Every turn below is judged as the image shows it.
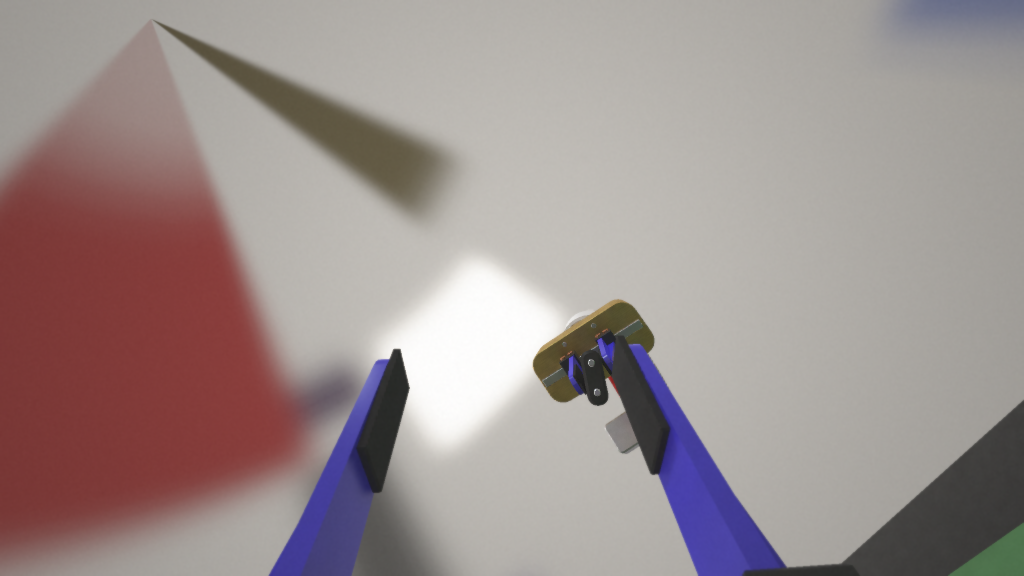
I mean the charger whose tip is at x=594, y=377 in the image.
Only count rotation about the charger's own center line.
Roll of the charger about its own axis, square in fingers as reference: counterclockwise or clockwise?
clockwise

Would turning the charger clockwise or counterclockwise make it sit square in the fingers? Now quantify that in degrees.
counterclockwise, 22°
